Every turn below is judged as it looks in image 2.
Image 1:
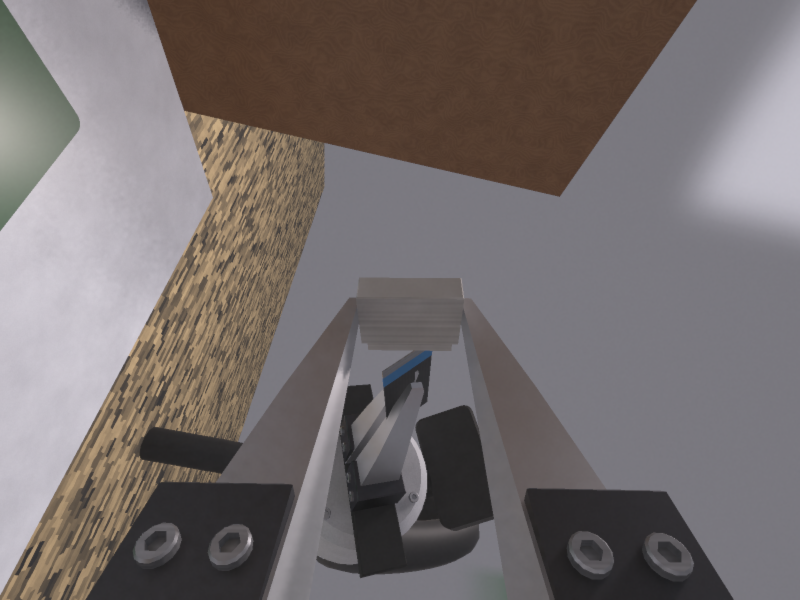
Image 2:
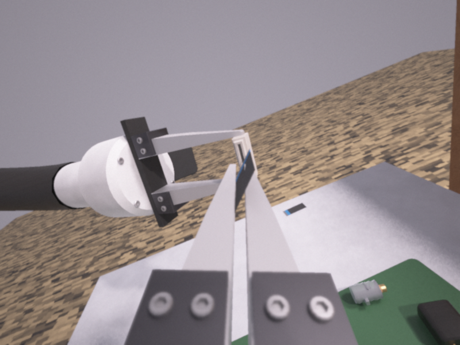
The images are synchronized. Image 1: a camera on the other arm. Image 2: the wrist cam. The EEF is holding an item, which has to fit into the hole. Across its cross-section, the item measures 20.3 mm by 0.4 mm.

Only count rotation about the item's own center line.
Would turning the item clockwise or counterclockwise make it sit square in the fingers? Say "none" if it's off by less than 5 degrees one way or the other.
Counterclockwise
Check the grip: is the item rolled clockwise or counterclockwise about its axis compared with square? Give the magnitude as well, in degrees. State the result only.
Clockwise, 23.8 degrees
